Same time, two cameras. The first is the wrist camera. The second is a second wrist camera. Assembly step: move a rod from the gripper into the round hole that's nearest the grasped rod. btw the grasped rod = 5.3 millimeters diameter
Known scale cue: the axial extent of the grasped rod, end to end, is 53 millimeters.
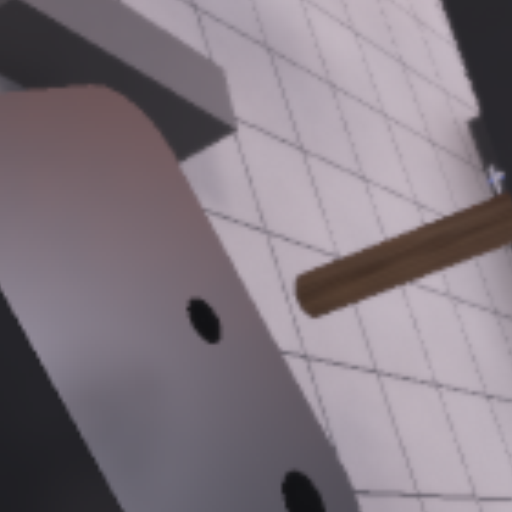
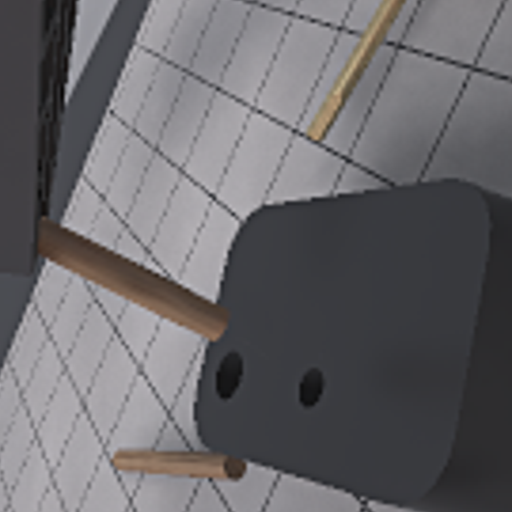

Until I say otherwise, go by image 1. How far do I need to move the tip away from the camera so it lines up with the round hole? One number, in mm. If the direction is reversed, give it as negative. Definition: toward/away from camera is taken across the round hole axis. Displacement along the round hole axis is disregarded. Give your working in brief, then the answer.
Image 1: tip at [309, 295], round hole at [204, 320]
Image 2: tip at [219, 325], round hole at [311, 388]
Let g be the gap along the axis, d the offset away from image 1's camera, and s the offset downward in image 1
s ≈ 3.1 mm
In image 1 it looks 10.8 mm out along the axis: 0.88 g + 0.48 d = 10.8
In image 2 it looks -5.1 mm across the axis (down is positive): 1.0 d + 0.08 s = -5.1
Solving: g = 15.2 mm, d = -5.3 mm
Answer: 5.3

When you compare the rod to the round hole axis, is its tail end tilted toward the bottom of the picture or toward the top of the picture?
down

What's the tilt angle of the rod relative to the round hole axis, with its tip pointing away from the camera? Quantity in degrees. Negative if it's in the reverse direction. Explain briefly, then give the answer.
If it were straight, the rod would be seen about 65° from end-on
It's seen about 55° from end-on
Its tail end leans 65 - 55 = 10° nearer to the camera, so its tip points further from the camera
Answer: 10

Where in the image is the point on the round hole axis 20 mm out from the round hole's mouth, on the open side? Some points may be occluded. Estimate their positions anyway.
[349, 243]

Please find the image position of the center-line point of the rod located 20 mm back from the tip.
[460, 236]

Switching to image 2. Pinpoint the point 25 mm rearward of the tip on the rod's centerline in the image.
[69, 249]

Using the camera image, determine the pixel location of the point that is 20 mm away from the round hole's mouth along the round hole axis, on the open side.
[193, 354]

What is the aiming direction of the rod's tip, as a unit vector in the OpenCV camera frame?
[0.87, 0.45, 0.19]

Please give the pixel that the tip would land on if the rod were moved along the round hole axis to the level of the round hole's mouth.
[306, 350]

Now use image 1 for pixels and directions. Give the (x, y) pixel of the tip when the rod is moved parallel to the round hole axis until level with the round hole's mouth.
[196, 355]

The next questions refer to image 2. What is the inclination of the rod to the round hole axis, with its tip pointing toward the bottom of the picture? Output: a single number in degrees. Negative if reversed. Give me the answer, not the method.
10

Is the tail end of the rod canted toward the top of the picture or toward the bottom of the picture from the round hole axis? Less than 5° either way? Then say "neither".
up
